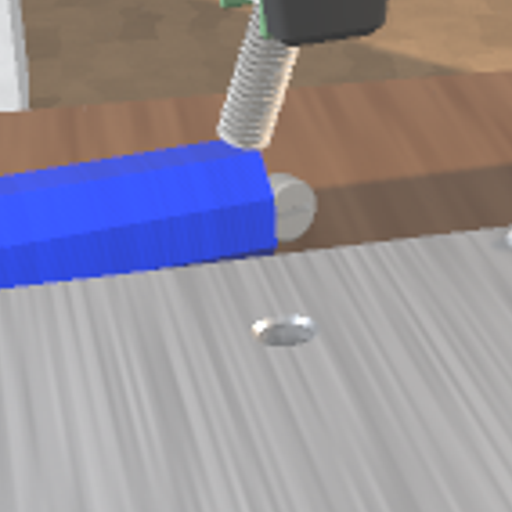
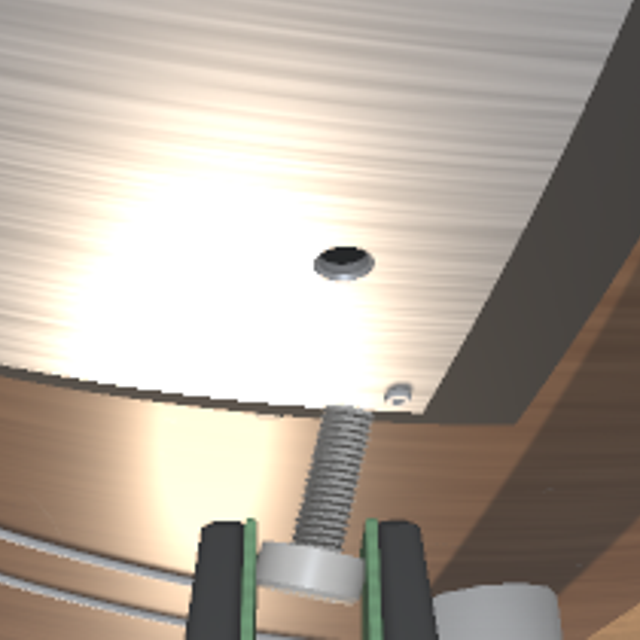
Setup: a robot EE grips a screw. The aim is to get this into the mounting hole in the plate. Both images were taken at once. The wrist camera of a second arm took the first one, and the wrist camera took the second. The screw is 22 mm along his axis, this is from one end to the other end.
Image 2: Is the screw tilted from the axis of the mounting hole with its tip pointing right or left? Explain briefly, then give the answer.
Tip at (348, 410)
20 mm back along its center line: (309, 575)
If it were straight, that would be at (353, 569)
The difference has a component of 45.7 px left
At about 9.84 px/mm, that's 45.7 / 9.84 = 4.6 mm
Its back end leans asin(4.6 / 20) = 13° that way, so its tip points right
Final answer: Right

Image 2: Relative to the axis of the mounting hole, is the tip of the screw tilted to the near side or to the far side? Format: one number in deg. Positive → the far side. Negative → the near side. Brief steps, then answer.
If it were straight, the screw would be seen about 62° from end-on
It's seen about 77° from end-on
Its back end leans 77 - 62 = 15° to the far side, so its tip points to the near side
Final answer: -15

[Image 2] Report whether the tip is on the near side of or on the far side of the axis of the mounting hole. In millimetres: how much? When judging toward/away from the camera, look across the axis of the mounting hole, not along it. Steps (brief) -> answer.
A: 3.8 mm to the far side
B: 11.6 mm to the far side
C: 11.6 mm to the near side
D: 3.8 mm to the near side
Image 2: tip at (348, 410), mounting hole at (343, 264)
Image 1: tip at (242, 137), mounting hole at (285, 330)
Let g be the gap along the axis, d the offset away from image 2's camera, and s the offset to the right in image 2
s ≈ -0.1 mm
In image 2 it looks 17.4 mm out along the axis: 0.8 g + 0.59 d = 17.4
In image 1 it looks -3.5 mm across the axis (right is positive): 0.92 d - 0.4 s = -3.5
Solving: g = 24.6 mm, d = -3.8 mm
Final answer: D

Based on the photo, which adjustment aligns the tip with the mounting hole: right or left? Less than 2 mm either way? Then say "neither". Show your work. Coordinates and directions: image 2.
Tip at (348, 410), mounting hole at (343, 264)
Gap along the axis ≈ 24.4 mm
Pushed straight in, it lands at (342, 247)
Its miss has a component of 0.4 px left
Scale that way ≈ 7.83 px/mm
Offset = 0.4 / 7.83 = 0.1 mm
Final answer: neither
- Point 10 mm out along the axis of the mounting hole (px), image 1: (281, 251)
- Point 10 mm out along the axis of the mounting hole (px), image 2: (346, 326)
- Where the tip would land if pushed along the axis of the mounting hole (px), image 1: (254, 338)
